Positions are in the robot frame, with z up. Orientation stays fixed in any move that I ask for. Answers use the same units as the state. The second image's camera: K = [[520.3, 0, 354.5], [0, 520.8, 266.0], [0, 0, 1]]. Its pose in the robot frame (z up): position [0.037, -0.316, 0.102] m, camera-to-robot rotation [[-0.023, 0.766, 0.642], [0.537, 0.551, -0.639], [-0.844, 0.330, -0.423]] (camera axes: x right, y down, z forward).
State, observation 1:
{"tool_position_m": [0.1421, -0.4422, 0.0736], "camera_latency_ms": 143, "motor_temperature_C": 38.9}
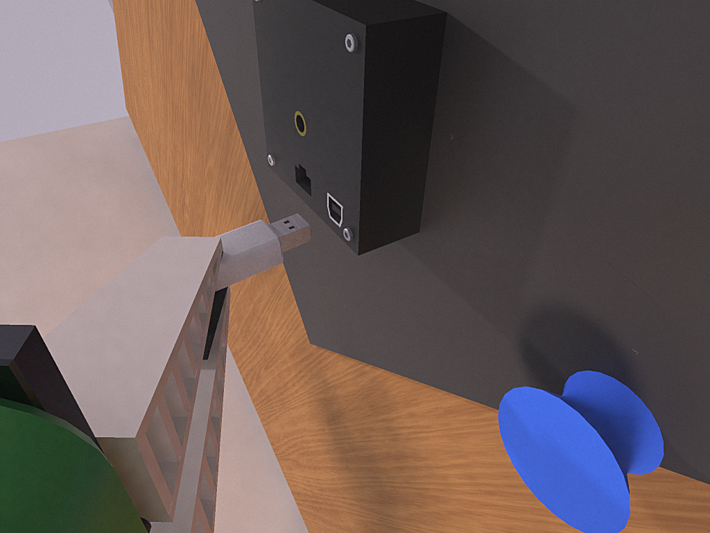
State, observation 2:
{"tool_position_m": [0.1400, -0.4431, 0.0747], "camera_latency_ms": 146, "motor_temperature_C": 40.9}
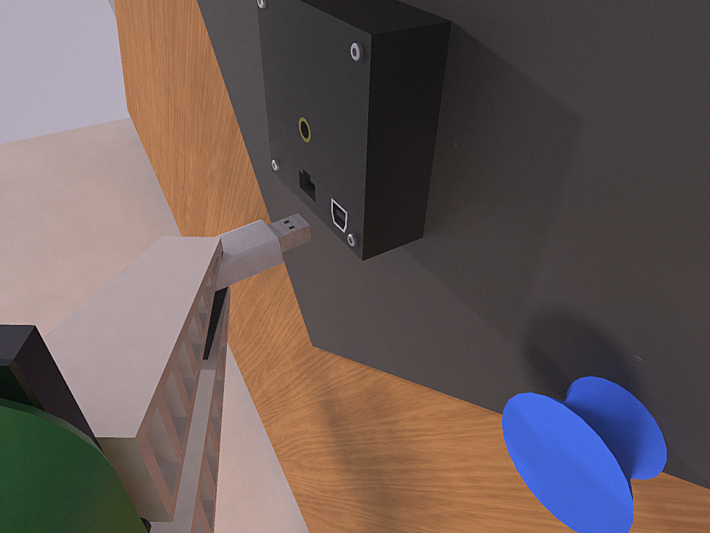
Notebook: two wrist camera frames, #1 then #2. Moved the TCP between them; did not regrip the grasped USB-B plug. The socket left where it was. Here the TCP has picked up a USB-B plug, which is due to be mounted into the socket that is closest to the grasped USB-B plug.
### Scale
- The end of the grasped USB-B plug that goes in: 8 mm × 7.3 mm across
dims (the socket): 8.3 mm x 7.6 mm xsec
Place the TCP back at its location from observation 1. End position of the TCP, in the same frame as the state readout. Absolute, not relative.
[0.1421, -0.4422, 0.0736]

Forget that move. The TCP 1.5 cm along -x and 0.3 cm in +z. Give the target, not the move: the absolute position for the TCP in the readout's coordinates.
[0.1250, -0.4431, 0.0777]
